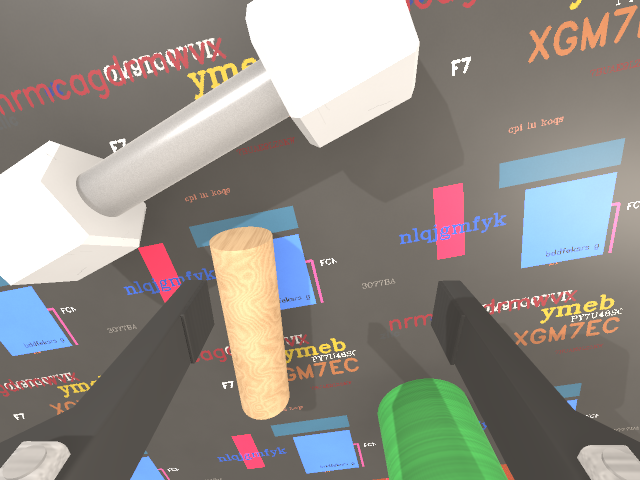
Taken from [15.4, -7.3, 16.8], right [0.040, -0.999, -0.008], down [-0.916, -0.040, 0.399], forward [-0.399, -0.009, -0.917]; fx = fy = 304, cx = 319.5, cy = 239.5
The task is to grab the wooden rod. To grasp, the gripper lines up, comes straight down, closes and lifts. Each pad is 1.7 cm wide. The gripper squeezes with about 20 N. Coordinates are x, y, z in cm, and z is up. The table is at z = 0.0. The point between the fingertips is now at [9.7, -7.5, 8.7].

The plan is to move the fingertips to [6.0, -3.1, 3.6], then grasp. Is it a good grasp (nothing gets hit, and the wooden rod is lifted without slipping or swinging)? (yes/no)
no
